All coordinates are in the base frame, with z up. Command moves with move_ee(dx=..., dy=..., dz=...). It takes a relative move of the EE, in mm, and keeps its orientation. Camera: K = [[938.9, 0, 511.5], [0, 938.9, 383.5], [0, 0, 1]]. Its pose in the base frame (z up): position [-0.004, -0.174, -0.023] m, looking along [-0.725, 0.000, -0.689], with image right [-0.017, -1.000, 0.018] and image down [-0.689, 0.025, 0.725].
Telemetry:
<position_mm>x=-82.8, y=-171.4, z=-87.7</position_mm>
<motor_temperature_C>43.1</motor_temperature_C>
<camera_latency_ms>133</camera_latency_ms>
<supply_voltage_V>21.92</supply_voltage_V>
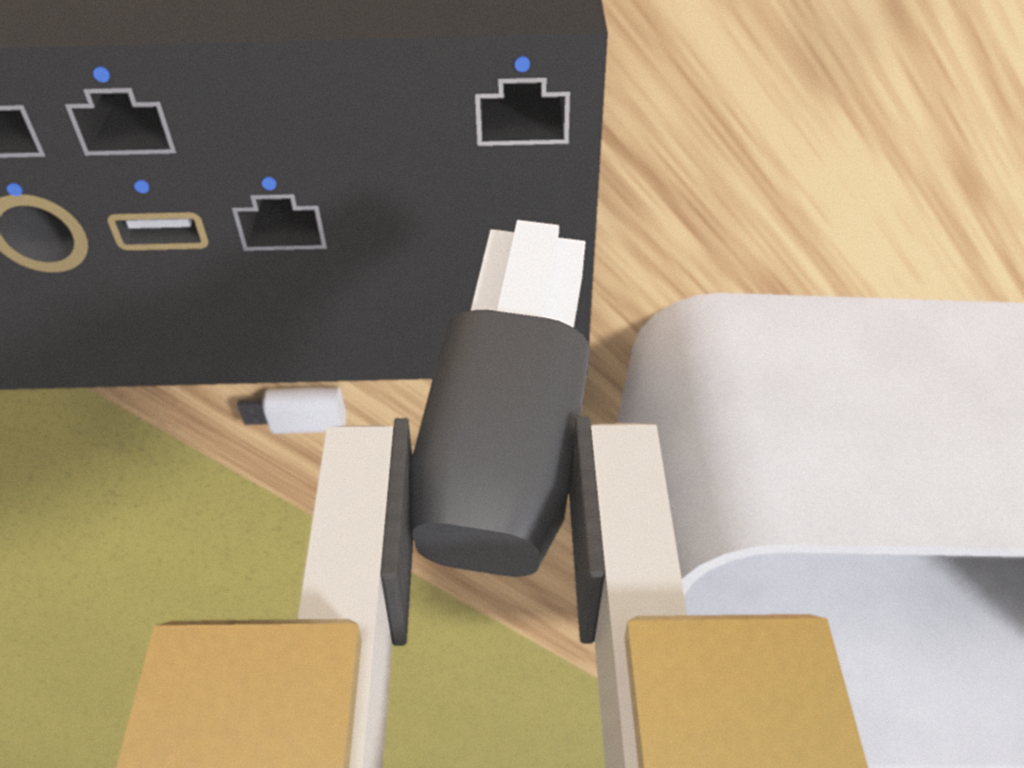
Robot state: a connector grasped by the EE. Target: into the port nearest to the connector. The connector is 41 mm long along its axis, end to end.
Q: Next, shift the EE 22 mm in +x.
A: move_ee(dx=22.0, dy=0.0, dz=0.0)
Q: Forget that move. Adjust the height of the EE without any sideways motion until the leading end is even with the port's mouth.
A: move_ee(dx=0.0, dy=0.0, dz=-26.7)
